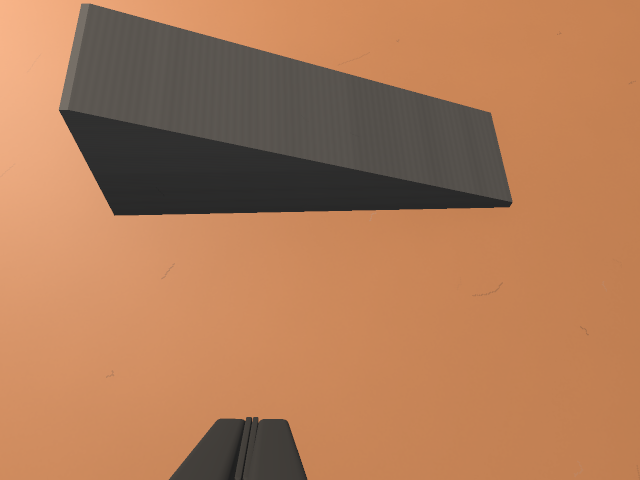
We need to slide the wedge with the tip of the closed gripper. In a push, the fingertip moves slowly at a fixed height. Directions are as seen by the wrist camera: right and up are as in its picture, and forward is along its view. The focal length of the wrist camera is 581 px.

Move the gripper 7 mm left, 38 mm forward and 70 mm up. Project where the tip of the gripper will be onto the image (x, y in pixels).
[241, 152]

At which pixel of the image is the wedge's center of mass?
[254, 132]

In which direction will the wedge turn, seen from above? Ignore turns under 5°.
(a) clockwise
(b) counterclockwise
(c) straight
a
